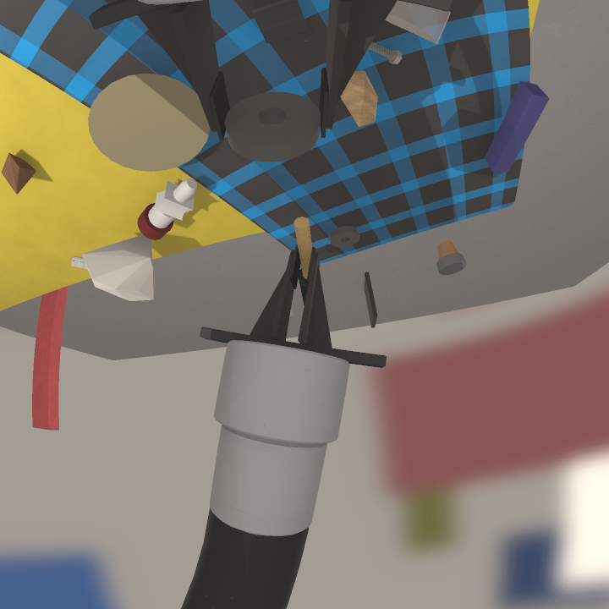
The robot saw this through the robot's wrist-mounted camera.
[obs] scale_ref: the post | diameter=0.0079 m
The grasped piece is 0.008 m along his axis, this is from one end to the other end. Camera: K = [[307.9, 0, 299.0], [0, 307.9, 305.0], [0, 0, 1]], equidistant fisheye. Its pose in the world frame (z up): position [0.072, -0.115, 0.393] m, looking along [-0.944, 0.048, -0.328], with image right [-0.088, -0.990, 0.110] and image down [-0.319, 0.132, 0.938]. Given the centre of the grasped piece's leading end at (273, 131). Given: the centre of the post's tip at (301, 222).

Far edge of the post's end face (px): (300, 217)
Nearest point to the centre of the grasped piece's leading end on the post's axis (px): (288, 134)
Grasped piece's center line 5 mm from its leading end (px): (272, 122)
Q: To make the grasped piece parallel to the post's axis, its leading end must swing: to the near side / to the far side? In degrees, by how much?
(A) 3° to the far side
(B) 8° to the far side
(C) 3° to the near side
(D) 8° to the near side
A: D
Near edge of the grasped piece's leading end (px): (277, 162)
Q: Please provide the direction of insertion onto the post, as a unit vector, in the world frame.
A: [-0.99, 0.00, 0.13]
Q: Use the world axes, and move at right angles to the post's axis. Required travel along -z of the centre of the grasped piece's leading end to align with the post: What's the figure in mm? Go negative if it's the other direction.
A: -4
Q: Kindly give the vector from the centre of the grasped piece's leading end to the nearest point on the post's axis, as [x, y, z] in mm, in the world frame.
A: [0.5, -5.5, 3.7]
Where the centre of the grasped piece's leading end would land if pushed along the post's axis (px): (290, 218)
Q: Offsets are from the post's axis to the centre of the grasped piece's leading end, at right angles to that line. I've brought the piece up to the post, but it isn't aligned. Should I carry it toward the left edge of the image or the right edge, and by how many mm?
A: The right edge, 5 mm
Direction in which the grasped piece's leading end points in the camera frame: [0.00, 0.32, 0.95]
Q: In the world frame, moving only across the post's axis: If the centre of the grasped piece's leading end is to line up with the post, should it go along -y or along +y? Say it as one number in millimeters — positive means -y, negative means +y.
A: 5
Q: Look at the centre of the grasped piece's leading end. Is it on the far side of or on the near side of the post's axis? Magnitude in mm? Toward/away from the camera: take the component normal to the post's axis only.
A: Far side, 4 mm
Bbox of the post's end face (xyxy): [293, 217, 309, 228]
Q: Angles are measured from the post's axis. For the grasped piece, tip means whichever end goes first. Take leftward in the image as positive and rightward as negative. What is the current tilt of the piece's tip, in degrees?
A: 5°
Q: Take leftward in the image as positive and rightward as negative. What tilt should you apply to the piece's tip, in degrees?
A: -5°
